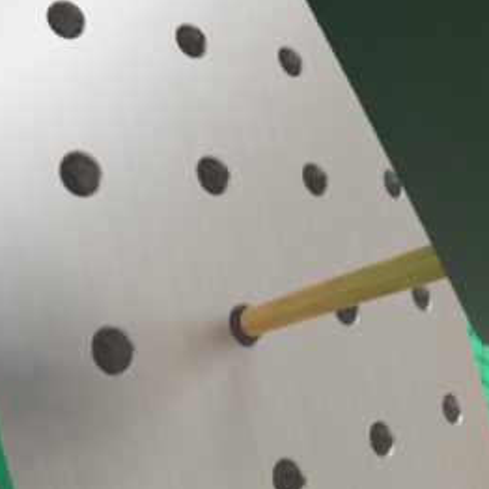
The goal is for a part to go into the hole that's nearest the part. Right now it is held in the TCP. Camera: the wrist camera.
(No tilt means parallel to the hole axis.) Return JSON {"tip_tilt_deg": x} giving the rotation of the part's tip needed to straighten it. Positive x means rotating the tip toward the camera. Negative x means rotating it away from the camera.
{"tip_tilt_deg": 5}
